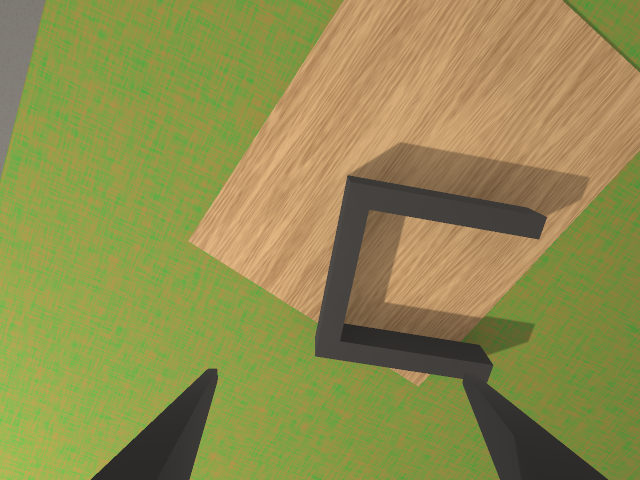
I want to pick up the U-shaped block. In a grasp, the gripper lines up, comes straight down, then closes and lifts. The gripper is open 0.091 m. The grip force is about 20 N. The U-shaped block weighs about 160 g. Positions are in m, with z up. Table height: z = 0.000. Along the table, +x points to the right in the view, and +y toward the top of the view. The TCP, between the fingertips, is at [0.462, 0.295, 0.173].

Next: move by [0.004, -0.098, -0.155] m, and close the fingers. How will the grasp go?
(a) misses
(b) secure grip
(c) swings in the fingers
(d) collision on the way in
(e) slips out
d
